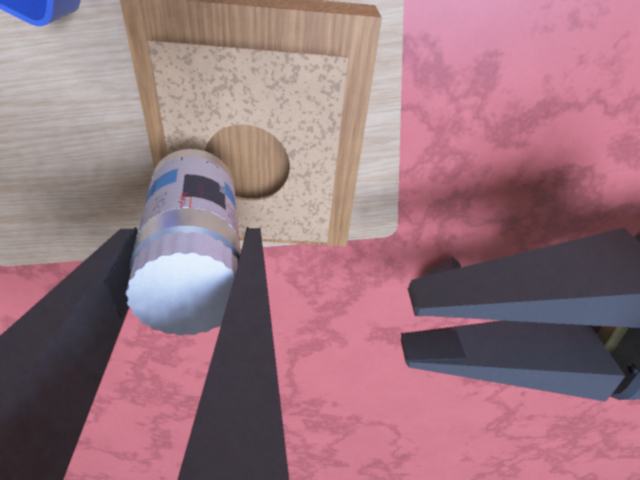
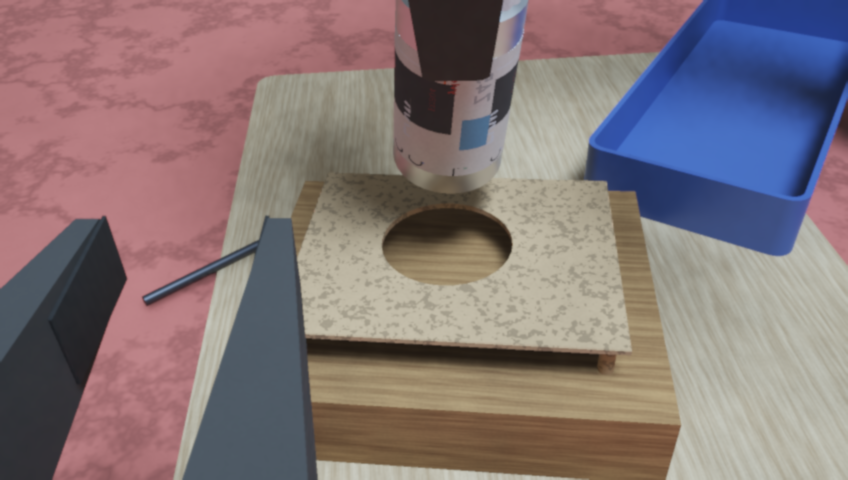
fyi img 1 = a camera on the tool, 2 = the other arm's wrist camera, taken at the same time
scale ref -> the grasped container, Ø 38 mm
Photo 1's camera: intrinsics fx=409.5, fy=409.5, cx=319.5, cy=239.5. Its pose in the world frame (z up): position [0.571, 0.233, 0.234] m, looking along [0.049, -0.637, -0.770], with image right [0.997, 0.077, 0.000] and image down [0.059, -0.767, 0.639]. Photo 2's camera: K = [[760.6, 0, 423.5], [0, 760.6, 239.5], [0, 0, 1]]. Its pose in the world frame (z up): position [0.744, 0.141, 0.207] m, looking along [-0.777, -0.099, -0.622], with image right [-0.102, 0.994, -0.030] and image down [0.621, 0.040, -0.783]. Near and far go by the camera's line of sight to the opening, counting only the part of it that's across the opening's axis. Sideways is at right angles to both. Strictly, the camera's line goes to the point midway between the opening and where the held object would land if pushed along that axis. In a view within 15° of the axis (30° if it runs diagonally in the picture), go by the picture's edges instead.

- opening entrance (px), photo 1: [247, 165]
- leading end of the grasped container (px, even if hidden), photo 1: [194, 184]
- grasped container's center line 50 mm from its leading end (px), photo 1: [190, 242]
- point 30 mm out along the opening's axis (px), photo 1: [238, 196]
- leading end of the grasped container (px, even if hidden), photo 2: [447, 157]
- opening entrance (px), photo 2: [446, 241]
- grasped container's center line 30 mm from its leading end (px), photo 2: [453, 90]
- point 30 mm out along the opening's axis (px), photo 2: [445, 168]
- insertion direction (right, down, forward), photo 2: [0.03, 0.78, 0.62]
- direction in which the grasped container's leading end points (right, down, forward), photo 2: [-0.04, 0.63, 0.78]
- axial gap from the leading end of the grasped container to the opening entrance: 19.4 mm
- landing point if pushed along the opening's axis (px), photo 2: [447, 202]
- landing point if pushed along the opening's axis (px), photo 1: [202, 164]
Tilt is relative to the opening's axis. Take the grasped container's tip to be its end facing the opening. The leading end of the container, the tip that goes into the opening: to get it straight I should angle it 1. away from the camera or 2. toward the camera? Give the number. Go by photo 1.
2
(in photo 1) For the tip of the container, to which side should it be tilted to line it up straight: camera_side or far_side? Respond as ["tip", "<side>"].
["tip", "camera_side"]
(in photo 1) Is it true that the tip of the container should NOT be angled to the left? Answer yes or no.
yes
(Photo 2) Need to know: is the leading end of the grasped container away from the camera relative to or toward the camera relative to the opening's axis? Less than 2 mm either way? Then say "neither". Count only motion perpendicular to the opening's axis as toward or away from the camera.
away
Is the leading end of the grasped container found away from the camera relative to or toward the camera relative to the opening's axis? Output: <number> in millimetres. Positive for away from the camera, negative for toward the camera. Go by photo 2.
23.3
